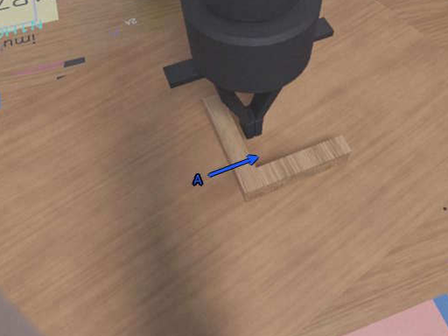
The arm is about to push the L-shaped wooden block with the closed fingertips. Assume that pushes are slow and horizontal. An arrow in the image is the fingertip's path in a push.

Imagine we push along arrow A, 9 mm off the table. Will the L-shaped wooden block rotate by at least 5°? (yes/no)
no
